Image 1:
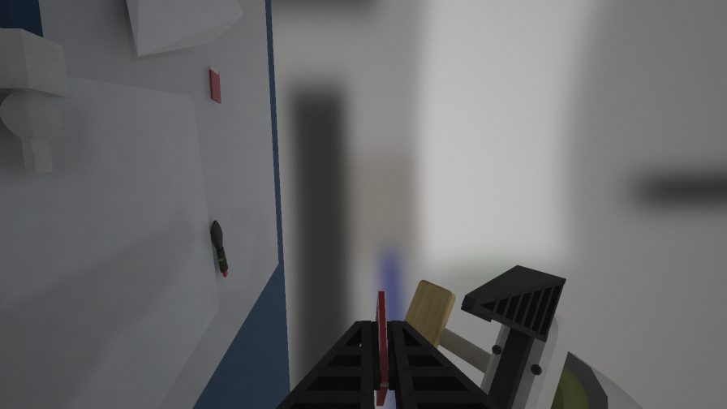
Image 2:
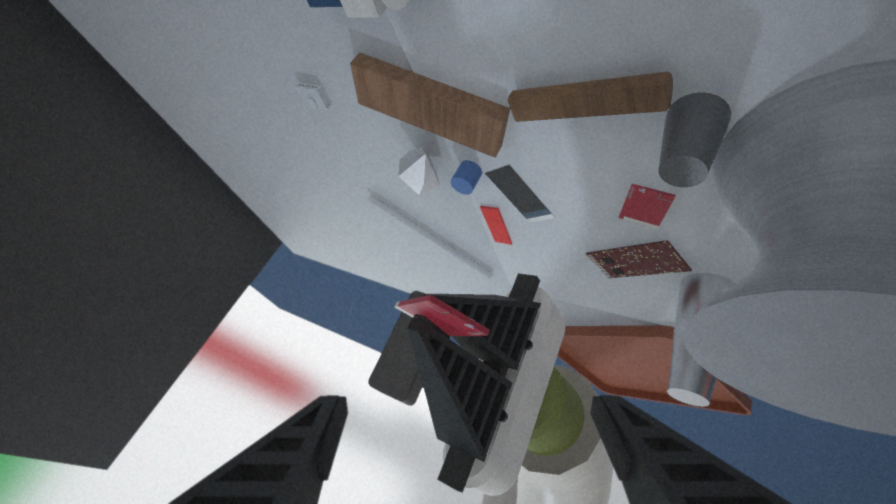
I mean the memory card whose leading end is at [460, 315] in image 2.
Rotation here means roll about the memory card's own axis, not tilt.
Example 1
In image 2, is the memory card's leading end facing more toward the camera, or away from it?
toward
